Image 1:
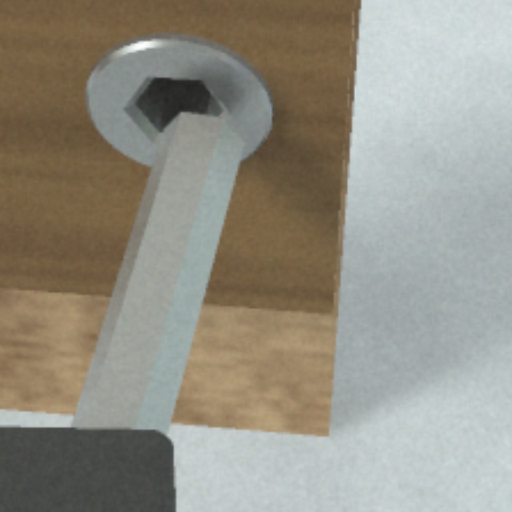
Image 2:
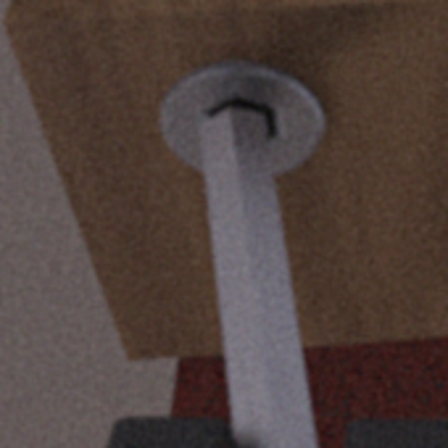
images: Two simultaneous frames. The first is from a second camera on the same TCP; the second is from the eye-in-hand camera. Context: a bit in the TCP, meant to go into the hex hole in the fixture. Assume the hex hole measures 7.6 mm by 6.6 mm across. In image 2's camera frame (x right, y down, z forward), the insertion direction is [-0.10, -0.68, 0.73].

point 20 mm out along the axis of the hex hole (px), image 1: (138, 306)
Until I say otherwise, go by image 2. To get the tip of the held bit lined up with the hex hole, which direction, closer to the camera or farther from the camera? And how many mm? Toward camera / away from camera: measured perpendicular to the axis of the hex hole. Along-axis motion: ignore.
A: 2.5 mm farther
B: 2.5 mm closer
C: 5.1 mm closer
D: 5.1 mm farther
A
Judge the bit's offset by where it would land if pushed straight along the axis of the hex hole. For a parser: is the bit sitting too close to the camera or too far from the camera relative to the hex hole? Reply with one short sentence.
It is too close to the camera.
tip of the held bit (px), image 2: (233, 127)
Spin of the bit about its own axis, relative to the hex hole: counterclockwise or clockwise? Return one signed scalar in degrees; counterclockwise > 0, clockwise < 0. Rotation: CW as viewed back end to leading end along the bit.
0
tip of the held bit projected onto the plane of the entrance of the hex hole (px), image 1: (208, 112)
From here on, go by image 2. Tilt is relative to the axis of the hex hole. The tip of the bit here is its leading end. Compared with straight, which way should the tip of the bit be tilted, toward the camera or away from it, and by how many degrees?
Away from the camera, 4°
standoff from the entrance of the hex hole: 2.3 mm
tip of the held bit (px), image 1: (205, 132)
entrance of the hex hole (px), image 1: (178, 113)
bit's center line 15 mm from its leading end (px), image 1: (159, 291)
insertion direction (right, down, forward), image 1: [0.08, -0.70, 0.71]
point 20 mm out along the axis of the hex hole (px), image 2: (229, 294)
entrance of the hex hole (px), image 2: (242, 128)
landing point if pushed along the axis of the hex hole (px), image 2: (235, 110)
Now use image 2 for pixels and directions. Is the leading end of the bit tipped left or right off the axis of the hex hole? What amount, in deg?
10 degrees left
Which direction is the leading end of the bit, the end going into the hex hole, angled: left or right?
left
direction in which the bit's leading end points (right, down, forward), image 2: [-0.25, -0.74, 0.63]
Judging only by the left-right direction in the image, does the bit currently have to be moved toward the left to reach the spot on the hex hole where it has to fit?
No
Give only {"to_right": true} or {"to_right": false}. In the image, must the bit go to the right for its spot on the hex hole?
{"to_right": true}
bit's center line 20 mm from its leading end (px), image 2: (258, 308)
